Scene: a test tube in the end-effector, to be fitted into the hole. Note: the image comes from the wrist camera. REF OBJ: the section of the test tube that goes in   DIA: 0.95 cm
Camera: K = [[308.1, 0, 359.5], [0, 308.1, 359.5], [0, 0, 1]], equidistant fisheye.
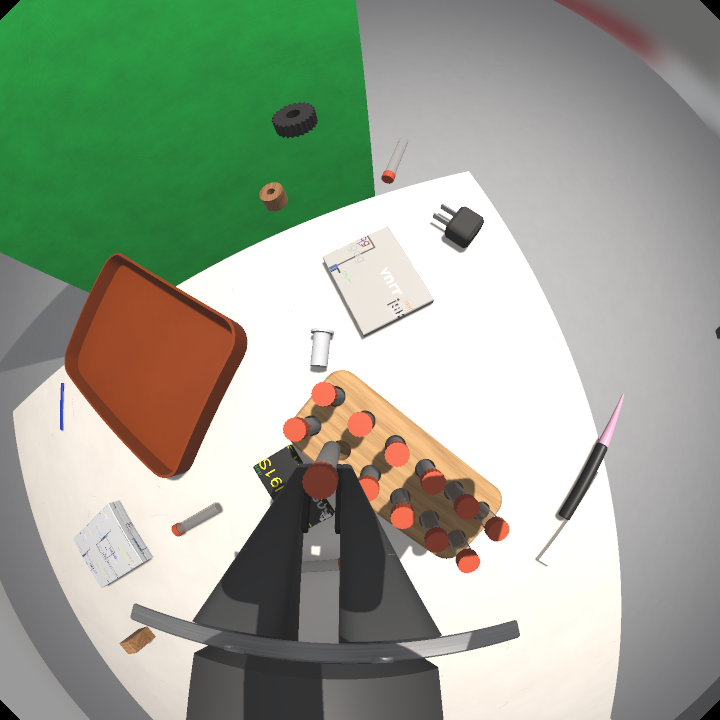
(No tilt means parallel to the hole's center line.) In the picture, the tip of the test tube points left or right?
left
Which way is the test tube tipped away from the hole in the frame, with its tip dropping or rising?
rising
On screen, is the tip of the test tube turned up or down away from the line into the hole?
up
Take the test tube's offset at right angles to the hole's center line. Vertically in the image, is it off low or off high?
High
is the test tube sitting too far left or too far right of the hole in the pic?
too far left
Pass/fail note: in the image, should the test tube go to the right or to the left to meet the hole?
To the right
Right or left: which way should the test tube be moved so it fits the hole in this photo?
right
